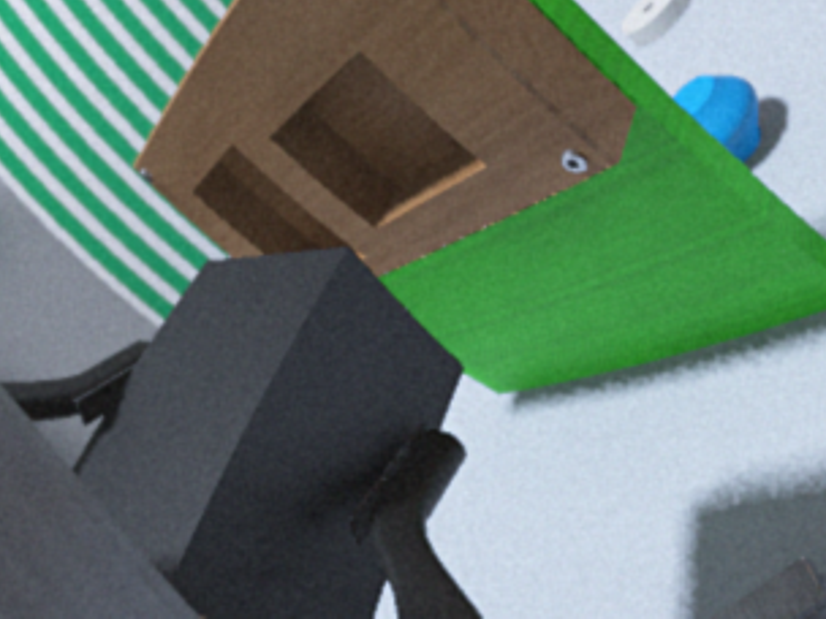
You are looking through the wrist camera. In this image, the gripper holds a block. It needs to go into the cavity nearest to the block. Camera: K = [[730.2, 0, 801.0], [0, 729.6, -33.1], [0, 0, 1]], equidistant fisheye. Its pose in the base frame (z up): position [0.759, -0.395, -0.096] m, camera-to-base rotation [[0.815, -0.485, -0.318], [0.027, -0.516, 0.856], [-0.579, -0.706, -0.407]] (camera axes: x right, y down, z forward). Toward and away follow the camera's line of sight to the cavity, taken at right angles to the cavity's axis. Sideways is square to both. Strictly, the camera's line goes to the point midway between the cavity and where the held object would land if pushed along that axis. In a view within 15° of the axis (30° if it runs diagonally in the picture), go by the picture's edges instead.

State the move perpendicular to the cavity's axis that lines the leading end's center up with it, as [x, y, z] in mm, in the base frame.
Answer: [-6.7, 0.1, 6.2]

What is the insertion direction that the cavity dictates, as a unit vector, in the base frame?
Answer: [0.01, 1.00, 0.00]

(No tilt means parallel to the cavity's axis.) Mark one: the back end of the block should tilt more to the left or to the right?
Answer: right

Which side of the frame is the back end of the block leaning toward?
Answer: Left

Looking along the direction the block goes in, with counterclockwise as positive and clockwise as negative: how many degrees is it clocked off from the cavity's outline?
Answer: -16°

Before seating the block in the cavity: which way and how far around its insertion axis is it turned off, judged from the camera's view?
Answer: clockwise 16°

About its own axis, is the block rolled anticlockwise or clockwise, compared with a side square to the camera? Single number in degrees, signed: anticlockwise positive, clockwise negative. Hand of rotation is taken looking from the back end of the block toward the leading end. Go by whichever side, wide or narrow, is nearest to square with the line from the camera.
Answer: -29

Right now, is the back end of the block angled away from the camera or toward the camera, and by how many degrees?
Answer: Toward the camera, 3 degrees

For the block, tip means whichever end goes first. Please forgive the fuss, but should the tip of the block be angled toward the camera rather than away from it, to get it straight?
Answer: Yes

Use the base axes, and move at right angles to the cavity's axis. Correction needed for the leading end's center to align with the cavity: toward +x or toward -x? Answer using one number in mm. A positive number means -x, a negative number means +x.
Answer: 7

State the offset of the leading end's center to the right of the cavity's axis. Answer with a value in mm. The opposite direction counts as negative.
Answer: 8

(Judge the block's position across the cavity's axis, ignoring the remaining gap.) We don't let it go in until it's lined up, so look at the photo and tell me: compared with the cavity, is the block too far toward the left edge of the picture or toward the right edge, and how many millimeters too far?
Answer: Toward the right edge, 8 mm

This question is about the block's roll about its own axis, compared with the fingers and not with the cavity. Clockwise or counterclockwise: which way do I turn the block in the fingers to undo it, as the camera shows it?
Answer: clockwise

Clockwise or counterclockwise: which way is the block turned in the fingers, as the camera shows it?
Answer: counterclockwise

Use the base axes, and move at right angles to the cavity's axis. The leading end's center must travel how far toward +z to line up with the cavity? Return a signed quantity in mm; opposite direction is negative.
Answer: 6

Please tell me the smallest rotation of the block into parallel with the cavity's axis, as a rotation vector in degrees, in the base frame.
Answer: [4, 0, -2]

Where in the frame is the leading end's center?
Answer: [325, 312]

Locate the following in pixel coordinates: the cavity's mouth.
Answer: [366, 152]

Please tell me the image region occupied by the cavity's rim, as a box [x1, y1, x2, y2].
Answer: [269, 49, 486, 229]

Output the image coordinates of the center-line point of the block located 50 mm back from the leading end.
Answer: [197, 565]

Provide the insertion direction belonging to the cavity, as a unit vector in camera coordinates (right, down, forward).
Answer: [0.04, -0.52, 0.85]

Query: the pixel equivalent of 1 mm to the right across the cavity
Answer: 4.9

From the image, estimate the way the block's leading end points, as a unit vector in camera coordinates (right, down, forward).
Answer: [0.04, -0.45, 0.89]

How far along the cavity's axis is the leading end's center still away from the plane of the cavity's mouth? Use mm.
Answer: 36 mm

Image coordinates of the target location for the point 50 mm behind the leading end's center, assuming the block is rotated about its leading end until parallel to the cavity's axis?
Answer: [213, 574]

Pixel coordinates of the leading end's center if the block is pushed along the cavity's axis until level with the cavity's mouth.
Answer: [404, 161]

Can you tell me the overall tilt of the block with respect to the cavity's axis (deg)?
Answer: 4 degrees
